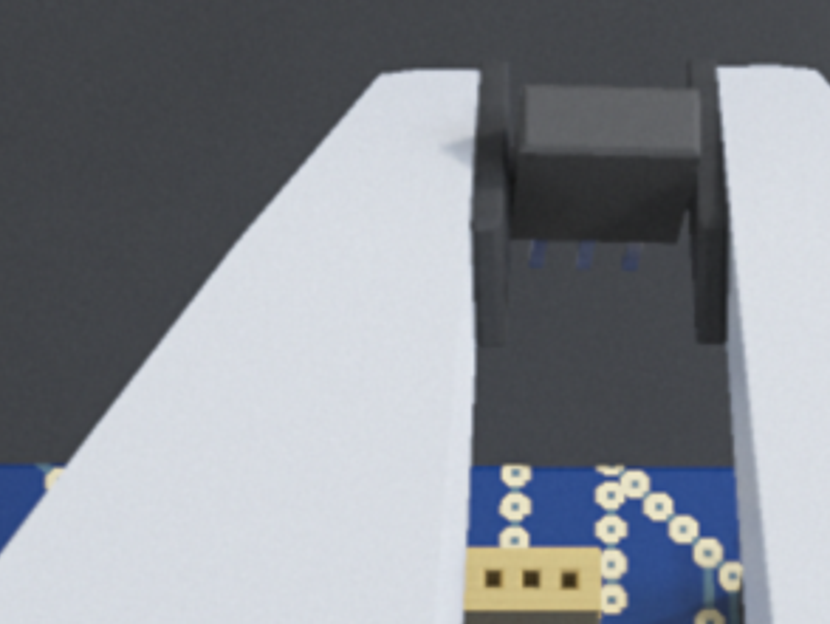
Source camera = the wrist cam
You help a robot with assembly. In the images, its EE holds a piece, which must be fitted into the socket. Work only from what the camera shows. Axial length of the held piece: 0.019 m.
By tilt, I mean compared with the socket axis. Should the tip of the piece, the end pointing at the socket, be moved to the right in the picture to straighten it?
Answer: Yes

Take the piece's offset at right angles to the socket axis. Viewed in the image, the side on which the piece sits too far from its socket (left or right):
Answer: Right

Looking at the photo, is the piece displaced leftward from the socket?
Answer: No

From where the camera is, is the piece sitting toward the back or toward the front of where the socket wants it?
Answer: back

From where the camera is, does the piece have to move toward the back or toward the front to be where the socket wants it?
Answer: front

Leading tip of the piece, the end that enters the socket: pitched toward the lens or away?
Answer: Away

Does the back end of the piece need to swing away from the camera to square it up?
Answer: Yes

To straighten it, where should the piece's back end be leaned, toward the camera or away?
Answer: It should be leaned away from the camera.
